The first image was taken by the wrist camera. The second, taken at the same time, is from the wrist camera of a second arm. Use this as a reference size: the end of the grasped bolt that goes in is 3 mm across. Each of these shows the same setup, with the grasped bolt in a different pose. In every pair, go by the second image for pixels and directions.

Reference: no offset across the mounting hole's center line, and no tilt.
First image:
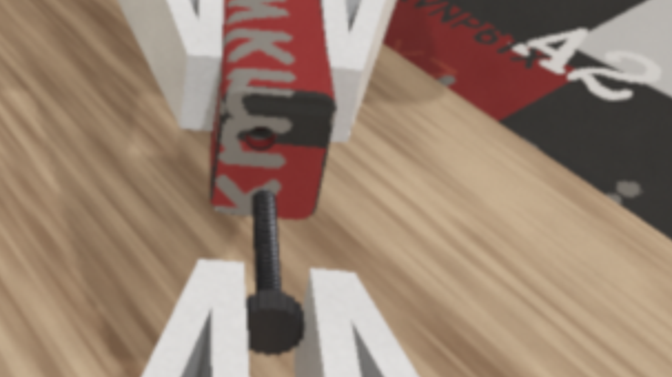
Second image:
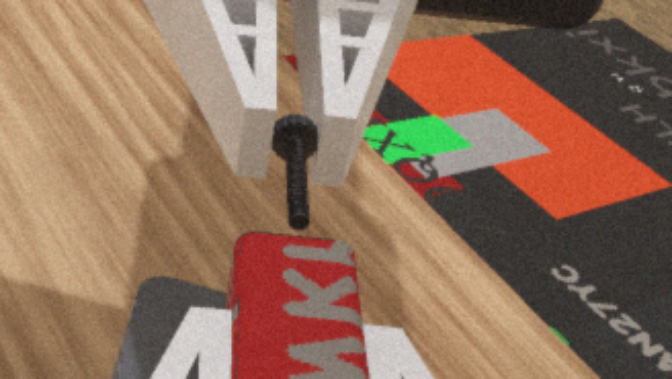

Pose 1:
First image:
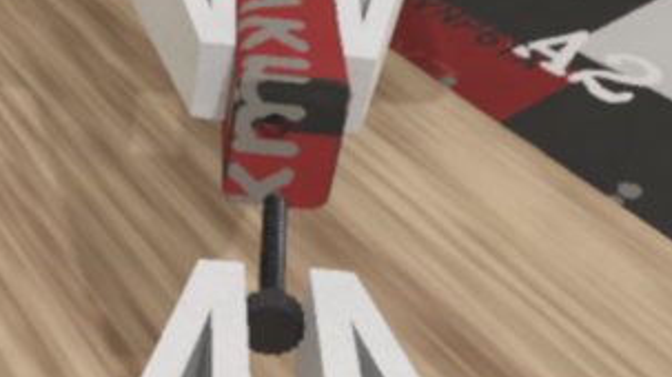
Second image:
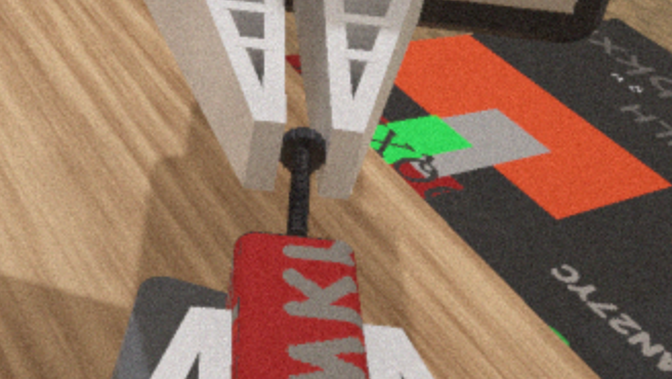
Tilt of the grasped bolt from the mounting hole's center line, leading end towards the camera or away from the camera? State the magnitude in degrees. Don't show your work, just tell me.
0.2 degrees away
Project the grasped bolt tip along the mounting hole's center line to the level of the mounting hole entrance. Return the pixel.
(299, 297)

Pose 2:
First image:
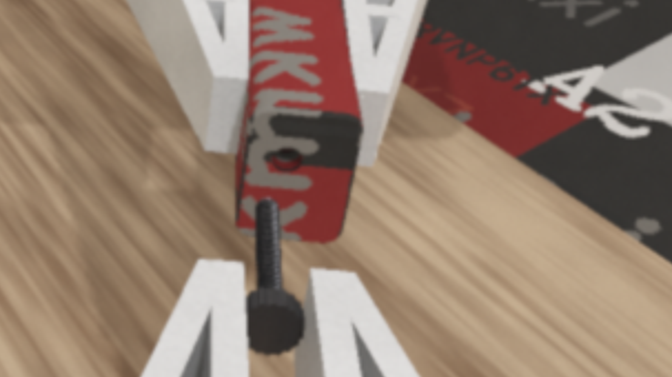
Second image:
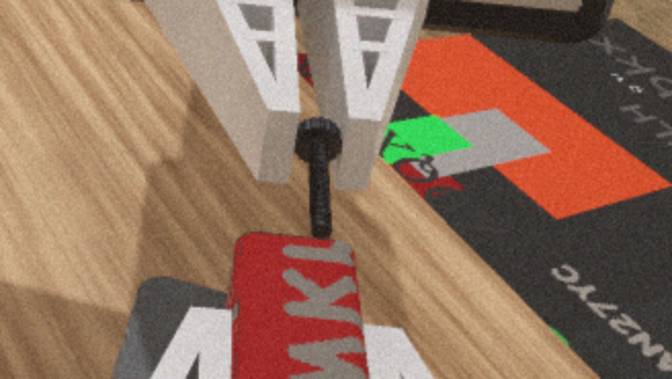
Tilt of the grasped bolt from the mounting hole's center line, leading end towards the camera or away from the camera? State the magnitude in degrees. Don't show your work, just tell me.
2.2 degrees away
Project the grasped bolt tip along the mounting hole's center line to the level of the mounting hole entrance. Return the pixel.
(325, 284)

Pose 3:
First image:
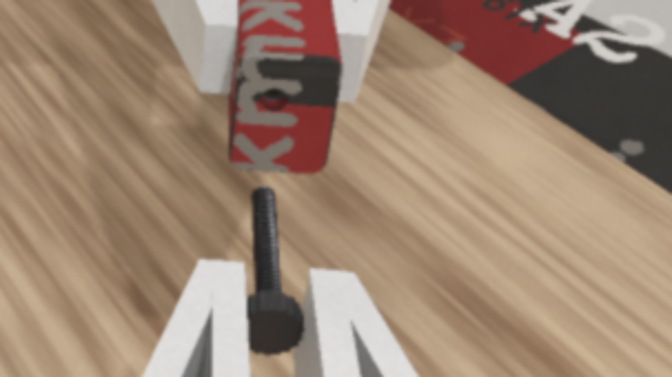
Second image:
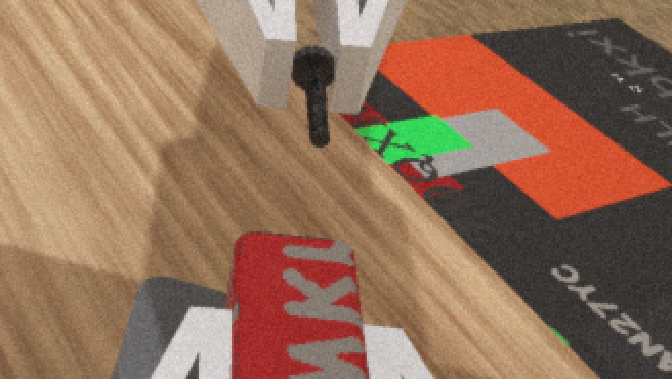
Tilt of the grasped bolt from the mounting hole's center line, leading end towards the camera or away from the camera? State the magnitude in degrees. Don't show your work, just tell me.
0.1 degrees towards
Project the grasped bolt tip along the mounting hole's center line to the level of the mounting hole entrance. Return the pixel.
(330, 256)

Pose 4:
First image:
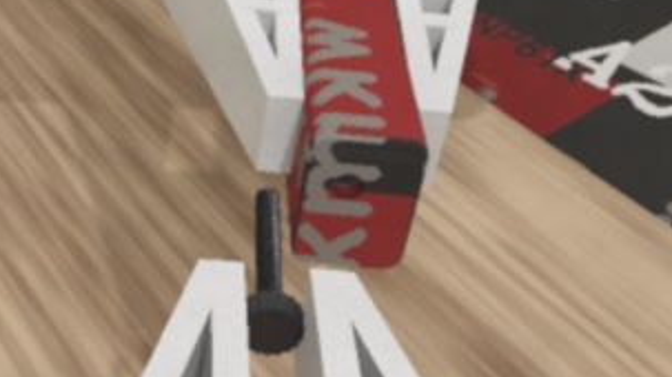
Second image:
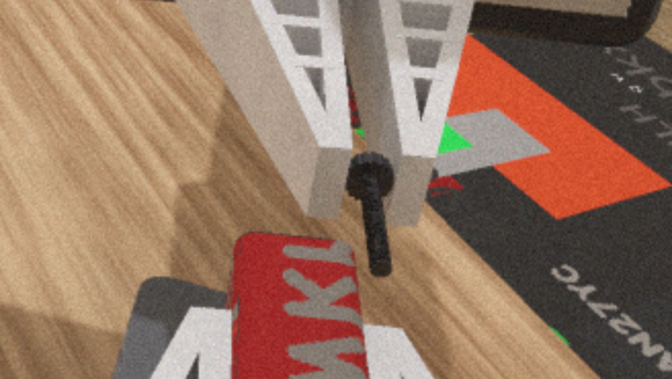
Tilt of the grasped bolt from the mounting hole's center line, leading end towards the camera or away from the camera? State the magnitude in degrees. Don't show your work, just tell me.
0.8 degrees towards
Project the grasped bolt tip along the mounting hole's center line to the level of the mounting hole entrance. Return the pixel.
(384, 288)
